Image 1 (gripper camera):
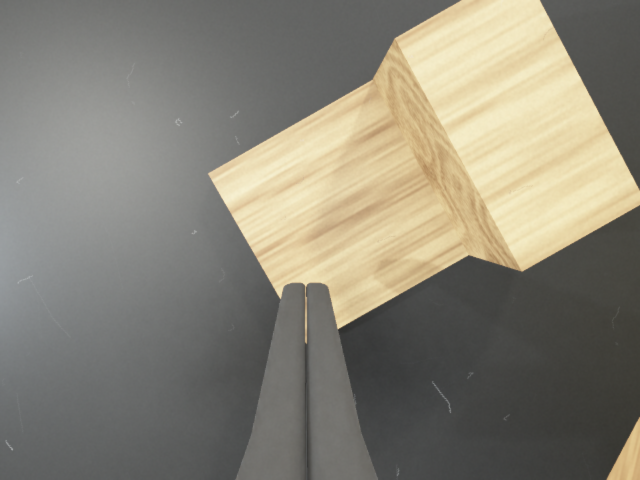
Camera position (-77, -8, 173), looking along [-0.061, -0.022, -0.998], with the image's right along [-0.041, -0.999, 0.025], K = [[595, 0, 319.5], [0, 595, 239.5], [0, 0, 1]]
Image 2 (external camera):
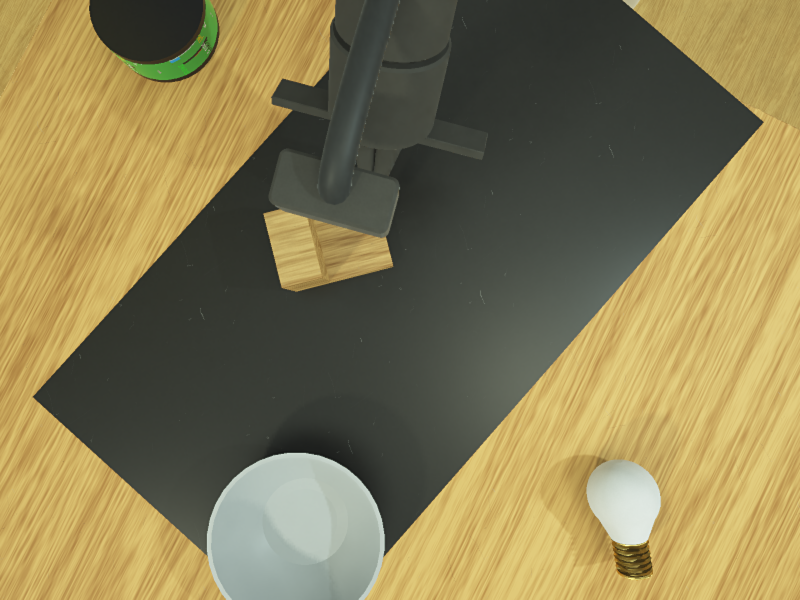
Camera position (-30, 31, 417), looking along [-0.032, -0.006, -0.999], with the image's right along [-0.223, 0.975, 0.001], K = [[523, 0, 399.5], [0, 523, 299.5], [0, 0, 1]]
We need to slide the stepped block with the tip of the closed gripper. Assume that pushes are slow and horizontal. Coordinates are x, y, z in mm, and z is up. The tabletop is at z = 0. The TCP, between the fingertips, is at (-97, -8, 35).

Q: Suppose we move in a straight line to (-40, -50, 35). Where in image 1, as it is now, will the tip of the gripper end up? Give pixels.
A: (480, 35)

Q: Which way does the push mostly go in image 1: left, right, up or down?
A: up

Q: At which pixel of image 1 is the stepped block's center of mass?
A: (439, 159)

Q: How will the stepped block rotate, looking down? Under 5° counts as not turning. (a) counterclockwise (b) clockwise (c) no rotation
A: b

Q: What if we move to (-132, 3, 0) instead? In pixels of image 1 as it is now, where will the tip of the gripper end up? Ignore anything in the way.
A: (275, 392)

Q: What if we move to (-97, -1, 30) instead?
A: (278, 289)
